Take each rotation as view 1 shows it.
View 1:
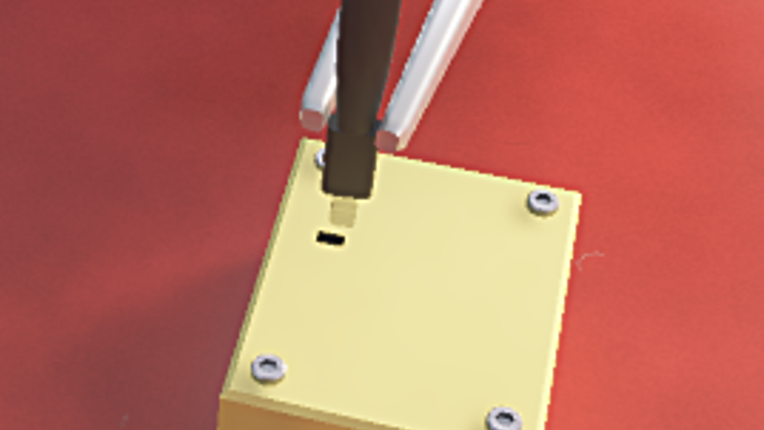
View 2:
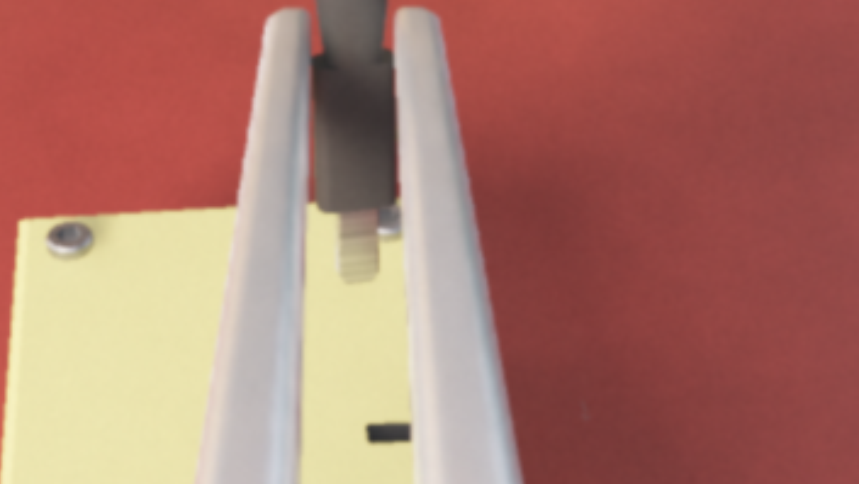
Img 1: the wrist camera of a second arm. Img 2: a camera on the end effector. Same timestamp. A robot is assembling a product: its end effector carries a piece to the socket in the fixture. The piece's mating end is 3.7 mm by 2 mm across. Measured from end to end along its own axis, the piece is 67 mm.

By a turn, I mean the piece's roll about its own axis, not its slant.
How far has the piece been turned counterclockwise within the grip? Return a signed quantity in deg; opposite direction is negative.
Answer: 11
